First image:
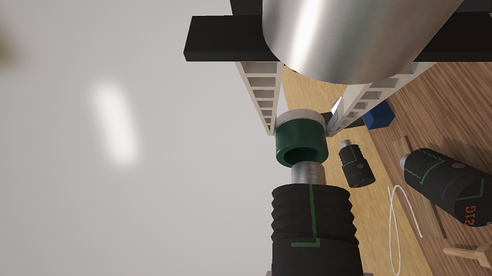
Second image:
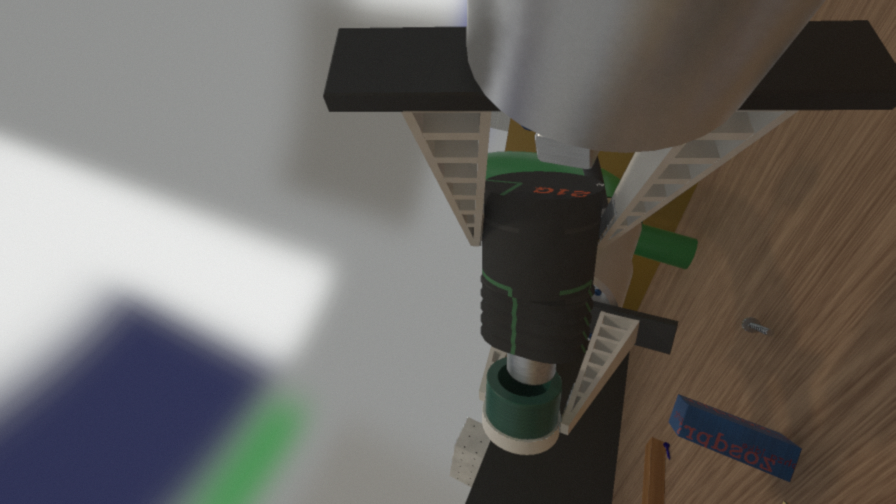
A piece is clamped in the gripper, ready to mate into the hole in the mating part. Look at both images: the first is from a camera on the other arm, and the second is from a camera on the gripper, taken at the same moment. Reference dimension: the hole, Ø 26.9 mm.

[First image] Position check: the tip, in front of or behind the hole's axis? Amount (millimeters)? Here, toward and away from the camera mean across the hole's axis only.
Behind, 2.7 mm
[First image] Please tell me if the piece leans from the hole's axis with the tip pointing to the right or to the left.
Right
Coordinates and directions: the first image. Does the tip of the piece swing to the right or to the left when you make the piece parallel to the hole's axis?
Left
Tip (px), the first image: (307,168)
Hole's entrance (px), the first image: (301,157)
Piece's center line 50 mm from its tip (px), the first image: (313,242)
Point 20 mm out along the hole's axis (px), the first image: (304,181)
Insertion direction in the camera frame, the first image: [0.07, -0.81, 0.58]
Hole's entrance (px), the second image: (523,378)
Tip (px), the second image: (530,369)
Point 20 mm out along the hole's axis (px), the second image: (526,345)
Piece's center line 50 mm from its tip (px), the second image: (535,279)
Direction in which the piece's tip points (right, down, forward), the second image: [0.04, 0.93, 0.38]
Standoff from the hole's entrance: 8.3 mm
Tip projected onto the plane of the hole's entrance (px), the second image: (529,382)
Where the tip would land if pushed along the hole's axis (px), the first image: (306,158)
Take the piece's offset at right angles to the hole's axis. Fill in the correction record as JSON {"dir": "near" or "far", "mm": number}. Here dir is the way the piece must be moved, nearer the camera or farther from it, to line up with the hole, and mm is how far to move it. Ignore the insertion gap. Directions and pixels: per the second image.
{"dir": "far", "mm": 2.9}
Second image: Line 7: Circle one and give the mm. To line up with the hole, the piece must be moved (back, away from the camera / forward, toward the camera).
Back, away from the camera, 2.9 mm
